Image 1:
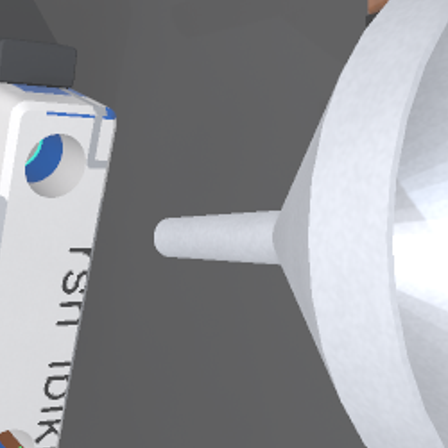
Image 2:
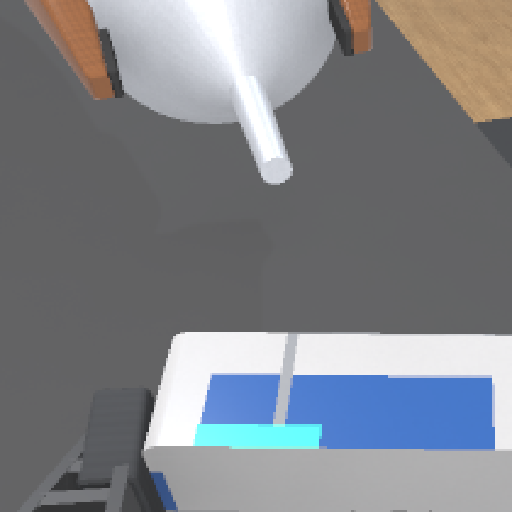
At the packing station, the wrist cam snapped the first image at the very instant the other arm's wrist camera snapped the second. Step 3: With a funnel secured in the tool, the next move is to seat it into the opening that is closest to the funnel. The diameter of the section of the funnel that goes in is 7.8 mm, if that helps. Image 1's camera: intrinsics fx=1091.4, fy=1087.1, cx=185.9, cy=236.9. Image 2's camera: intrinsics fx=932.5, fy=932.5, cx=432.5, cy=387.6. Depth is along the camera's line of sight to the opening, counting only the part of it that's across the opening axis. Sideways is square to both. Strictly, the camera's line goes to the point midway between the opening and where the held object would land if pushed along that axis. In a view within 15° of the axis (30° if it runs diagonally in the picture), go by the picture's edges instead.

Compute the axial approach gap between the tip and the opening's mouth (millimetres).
48.4
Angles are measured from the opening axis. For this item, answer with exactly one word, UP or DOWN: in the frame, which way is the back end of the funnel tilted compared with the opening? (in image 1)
UP
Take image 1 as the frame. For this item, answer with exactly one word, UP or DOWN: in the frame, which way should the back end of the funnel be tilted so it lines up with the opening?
DOWN
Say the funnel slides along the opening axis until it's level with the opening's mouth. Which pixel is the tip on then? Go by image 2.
(240, 353)
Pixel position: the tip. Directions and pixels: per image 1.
(169, 237)
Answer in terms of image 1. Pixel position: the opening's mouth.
(55, 166)
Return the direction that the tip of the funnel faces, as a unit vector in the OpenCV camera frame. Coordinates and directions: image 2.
[0.32, 0.72, -0.62]
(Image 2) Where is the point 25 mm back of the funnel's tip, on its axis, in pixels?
(251, 104)
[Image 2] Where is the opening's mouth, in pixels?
(256, 368)
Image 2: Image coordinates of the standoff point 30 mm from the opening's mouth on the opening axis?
(278, 248)
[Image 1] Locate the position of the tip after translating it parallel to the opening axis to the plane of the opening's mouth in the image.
(39, 154)
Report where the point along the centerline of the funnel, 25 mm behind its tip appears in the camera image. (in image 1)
(270, 237)
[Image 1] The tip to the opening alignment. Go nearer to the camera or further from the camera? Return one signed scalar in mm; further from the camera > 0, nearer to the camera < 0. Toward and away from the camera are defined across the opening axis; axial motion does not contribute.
4.5
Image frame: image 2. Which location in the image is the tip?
(276, 171)
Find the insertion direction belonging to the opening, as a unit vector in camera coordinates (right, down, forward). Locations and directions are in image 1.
[-0.54, -0.33, 0.78]
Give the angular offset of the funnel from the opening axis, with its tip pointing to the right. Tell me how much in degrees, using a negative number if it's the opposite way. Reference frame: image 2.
18
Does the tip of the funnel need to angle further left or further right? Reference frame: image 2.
Further left
